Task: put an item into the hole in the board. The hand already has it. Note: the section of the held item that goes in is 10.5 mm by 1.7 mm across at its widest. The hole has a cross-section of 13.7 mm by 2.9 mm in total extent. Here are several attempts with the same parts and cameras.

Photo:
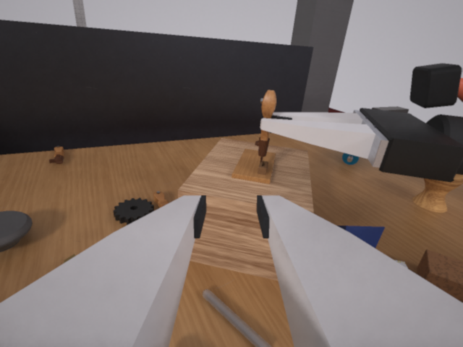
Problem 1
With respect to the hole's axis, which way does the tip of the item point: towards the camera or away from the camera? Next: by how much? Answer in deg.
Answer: 0 degrees

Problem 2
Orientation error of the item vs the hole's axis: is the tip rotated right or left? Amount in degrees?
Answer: 0 degrees
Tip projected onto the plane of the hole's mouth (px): (261, 162)

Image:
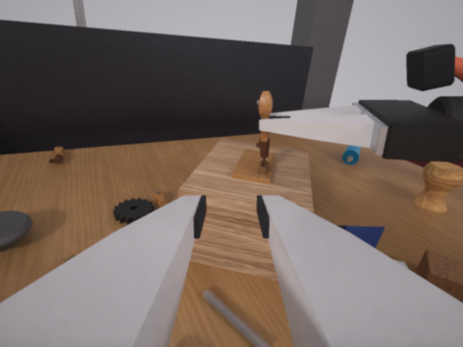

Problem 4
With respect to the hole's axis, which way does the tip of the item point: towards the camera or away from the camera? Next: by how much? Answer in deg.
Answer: Towards, 2 degrees

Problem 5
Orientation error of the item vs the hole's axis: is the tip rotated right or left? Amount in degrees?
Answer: Right, 6 degrees
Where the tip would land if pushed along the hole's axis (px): (264, 162)

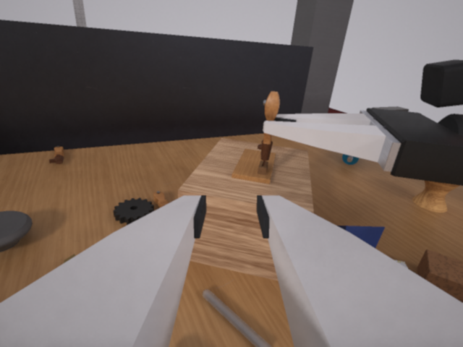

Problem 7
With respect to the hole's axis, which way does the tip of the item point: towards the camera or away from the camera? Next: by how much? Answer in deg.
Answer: 0 degrees

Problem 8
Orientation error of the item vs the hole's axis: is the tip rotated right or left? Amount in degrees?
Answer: 0 degrees
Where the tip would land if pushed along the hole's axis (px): (263, 167)

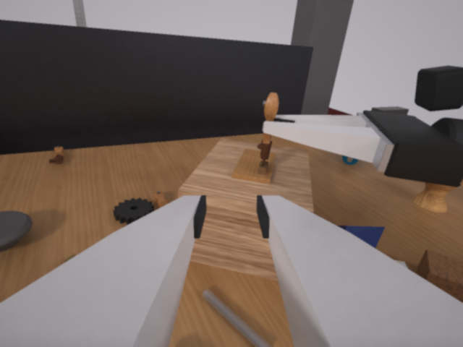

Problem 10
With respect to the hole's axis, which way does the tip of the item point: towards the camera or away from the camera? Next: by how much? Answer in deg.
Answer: 0 degrees

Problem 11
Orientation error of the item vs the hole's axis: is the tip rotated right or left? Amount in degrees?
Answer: 0 degrees
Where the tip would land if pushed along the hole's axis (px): (263, 164)

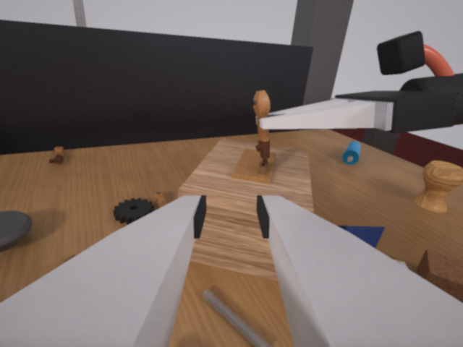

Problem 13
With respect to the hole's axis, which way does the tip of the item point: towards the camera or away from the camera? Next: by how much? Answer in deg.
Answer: Towards, 7 degrees

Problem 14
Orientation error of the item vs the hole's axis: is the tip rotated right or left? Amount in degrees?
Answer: Right, 11 degrees
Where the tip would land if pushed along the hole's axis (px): (265, 166)
